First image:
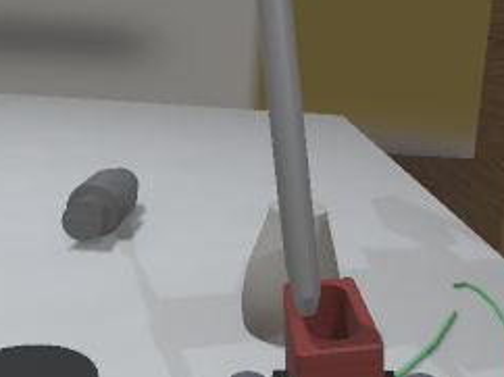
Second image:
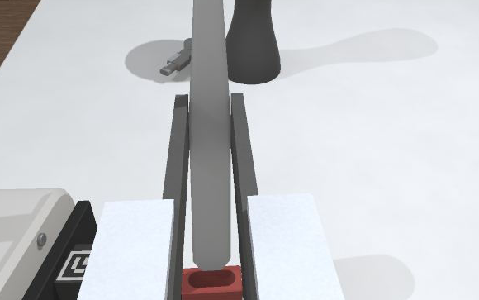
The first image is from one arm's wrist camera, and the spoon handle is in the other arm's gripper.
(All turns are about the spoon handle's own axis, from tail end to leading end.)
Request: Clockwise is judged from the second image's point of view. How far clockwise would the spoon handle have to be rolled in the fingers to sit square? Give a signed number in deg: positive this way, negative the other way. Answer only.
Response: 0
